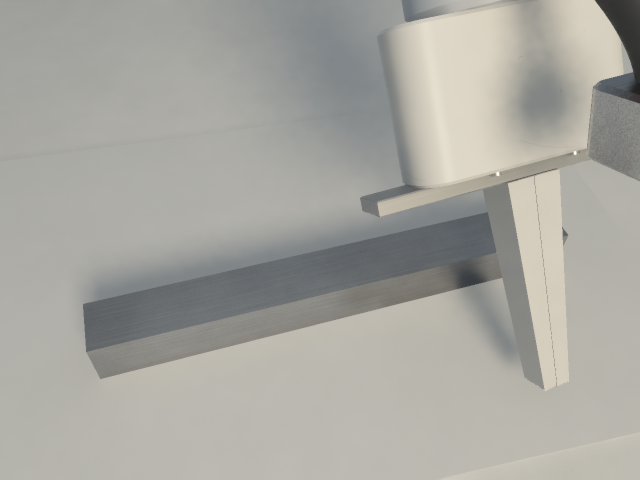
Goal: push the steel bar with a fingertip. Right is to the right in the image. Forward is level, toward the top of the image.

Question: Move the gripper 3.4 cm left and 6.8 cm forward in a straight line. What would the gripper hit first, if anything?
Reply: The steel bar
